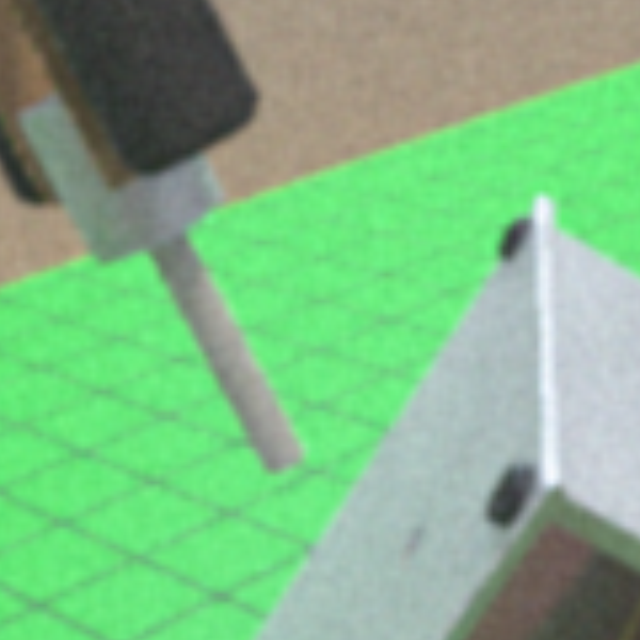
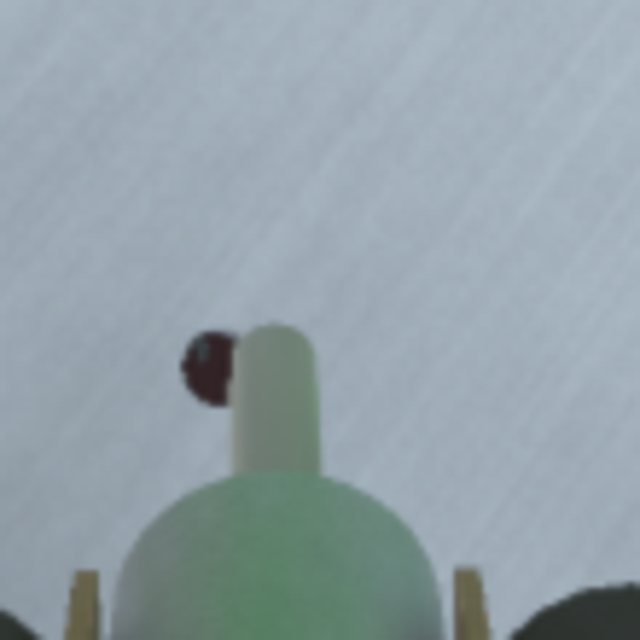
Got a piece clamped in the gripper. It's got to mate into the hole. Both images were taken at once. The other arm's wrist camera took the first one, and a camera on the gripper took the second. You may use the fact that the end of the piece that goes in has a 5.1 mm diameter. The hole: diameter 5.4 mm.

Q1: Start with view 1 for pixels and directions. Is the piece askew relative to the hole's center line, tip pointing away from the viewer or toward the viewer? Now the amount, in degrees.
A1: Away, 11°

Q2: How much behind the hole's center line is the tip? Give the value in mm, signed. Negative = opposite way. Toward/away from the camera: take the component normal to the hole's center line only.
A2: -2

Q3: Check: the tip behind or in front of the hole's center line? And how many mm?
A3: In front, 2 mm

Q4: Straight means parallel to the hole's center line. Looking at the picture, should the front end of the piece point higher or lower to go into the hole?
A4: higher

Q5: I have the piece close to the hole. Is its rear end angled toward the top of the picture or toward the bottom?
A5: Top

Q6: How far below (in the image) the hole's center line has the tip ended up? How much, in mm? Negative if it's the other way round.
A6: -1

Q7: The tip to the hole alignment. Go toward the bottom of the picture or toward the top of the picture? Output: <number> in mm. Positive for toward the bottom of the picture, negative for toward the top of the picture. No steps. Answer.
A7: 1

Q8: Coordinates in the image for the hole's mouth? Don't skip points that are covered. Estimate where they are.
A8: (412, 544)

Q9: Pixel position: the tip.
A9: (287, 466)

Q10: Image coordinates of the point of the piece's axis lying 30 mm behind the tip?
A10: (160, 230)

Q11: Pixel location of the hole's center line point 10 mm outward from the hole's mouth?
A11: (335, 503)

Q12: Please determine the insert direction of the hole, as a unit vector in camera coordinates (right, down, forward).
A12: [0.86, 0.49, 0.12]

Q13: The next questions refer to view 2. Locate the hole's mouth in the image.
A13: (219, 367)

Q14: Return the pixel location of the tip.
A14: (274, 359)

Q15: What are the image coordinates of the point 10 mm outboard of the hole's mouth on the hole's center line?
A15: (266, 357)

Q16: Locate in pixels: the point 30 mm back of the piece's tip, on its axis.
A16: (277, 616)

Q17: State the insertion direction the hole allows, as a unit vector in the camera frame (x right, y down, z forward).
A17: [-0.32, 0.12, 0.94]

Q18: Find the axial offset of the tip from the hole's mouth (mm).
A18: 17 mm

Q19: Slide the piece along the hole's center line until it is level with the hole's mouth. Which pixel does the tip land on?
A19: (193, 376)

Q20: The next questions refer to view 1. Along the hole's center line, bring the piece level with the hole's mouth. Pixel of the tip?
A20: (419, 538)
